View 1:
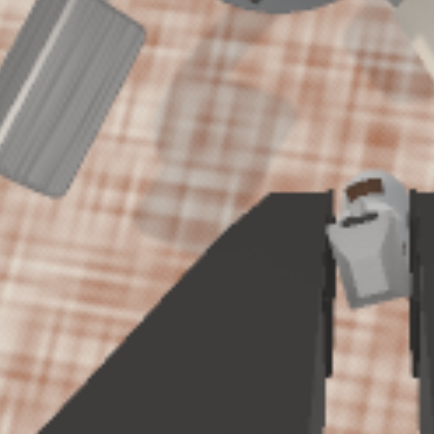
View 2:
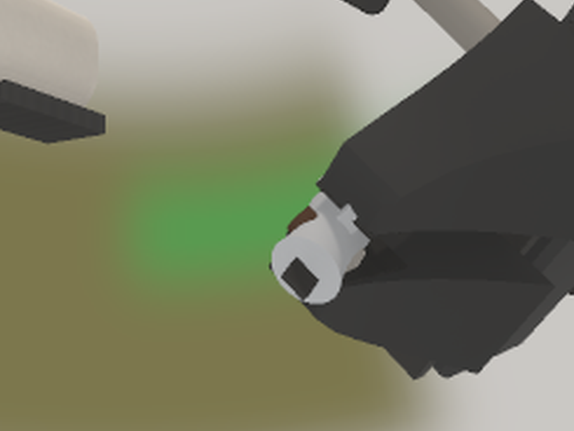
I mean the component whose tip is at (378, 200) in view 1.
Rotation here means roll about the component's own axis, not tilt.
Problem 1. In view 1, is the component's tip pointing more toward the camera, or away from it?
Away
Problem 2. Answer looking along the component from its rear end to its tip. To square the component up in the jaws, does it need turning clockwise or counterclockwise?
Clockwise
